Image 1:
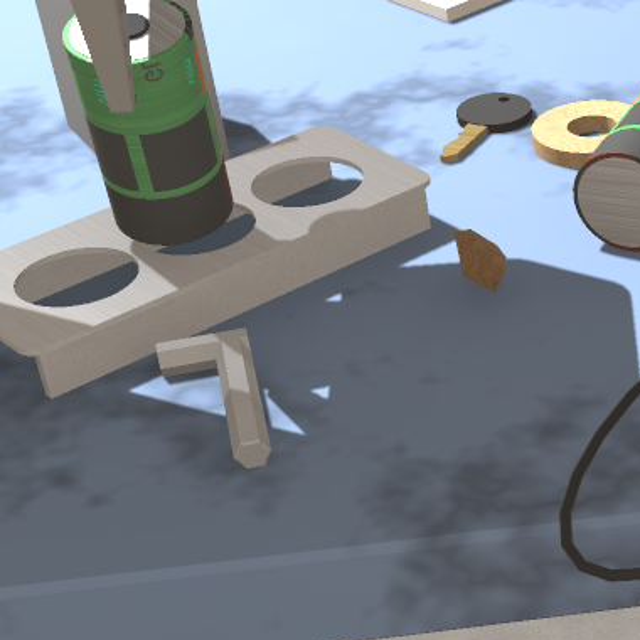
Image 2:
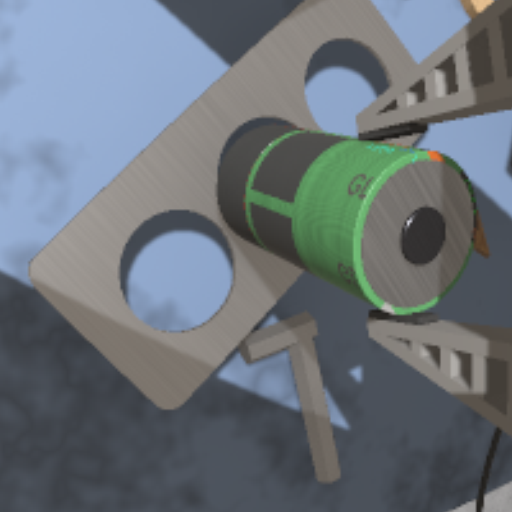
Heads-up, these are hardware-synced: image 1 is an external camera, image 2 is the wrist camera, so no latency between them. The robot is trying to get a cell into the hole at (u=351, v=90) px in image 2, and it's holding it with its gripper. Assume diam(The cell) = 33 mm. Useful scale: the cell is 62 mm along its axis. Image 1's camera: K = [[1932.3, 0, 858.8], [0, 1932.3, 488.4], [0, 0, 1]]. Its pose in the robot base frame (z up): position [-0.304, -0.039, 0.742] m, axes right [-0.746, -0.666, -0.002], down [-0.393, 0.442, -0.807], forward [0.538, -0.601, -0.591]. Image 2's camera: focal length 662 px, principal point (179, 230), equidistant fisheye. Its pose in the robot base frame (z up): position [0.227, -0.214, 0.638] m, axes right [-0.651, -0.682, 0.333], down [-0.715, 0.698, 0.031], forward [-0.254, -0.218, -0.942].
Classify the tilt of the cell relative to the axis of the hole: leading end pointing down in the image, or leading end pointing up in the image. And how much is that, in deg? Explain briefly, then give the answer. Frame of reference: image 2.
Leading end at (271, 185)
50 mm back along its center line: (386, 223)
If it were straight, that would be at (382, 177)
The difference has a component of 46.1 px down in the image
At about 4.82 px/mm, that's 46.1 / 4.82 = 9.6 mm
Its rear end leans asin(9.6 / 50) = 11° that way, so its leading end points up in the image
Answer: 11 deg up
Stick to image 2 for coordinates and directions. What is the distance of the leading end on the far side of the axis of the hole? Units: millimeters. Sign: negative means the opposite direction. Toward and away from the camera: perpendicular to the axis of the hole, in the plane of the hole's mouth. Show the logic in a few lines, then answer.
Image 2: leading end at (271, 185), hole at (351, 90)
Image 1: leading end at (174, 209), hole at (307, 181)
Let g be the gap along the axis, d the offset away from image 2's camera, and s the offset downward in image 2
s ≈ 22.4 mm
In image 2 it looks -27.7 mm out along the axis: 0.58 g + 0.81 d - 0.08 s = -27.7
In image 1 it looks -2.8 mm out along the axis: 0.9 g - 0.01 d - 0.44 s = -2.8
Solving: g = 7.4 mm, d = -37.3 mm
Answer: -37.3
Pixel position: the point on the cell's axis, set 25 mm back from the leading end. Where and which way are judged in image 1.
(156, 139)
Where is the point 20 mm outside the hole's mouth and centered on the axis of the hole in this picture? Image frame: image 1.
(295, 120)
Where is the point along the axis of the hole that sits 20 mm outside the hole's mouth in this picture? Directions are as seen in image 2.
(390, 80)
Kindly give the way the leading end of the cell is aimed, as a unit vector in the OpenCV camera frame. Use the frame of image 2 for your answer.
[-0.36, -0.22, 0.91]
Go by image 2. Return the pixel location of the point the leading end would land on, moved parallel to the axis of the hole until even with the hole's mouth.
(258, 185)
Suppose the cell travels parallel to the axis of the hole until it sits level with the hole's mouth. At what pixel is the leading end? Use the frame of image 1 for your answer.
(180, 232)
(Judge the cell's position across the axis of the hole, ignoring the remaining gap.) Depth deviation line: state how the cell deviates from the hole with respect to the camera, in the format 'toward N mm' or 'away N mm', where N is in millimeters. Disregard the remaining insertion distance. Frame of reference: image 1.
toward 20.5 mm
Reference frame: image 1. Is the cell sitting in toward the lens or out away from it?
in
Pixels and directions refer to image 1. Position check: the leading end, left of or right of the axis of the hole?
Left
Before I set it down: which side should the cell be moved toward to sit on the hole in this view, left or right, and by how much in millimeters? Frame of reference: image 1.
Right, 38.7 millimeters
